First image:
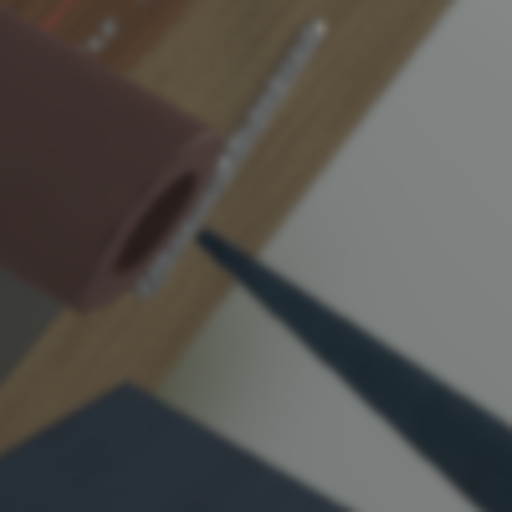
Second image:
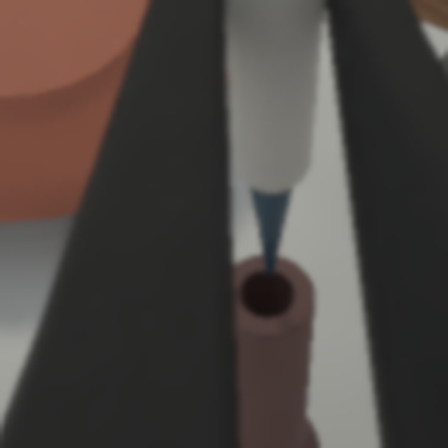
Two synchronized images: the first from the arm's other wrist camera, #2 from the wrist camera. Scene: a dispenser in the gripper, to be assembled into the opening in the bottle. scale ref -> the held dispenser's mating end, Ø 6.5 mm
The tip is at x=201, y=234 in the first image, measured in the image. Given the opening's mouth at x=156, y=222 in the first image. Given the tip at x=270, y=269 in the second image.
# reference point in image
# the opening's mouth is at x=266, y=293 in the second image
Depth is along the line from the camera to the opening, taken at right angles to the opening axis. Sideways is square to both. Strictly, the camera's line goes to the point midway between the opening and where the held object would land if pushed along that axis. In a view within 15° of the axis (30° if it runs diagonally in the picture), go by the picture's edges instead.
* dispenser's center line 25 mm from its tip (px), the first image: x=454, y=433
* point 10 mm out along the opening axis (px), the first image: x=276, y=291
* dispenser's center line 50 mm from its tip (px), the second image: x=272, y=112
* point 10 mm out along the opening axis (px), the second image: x=268, y=253
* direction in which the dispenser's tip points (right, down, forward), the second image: [0.04, 0.55, 0.83]
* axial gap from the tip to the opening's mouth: 2.5 mm
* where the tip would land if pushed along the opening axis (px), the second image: x=269, y=279
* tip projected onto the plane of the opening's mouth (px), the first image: x=171, y=217
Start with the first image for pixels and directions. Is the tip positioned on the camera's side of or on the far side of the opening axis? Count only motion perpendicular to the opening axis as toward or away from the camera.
far side
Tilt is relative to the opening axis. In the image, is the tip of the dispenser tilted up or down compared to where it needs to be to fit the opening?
up
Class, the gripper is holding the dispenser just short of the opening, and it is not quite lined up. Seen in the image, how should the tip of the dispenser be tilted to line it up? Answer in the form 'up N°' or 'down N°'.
down 6°
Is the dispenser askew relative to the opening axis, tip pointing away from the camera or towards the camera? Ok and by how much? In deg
away, 13 deg
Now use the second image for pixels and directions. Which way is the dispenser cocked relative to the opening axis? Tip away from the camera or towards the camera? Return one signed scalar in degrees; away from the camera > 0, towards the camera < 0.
15
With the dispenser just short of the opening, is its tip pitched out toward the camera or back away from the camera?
Back away from the camera
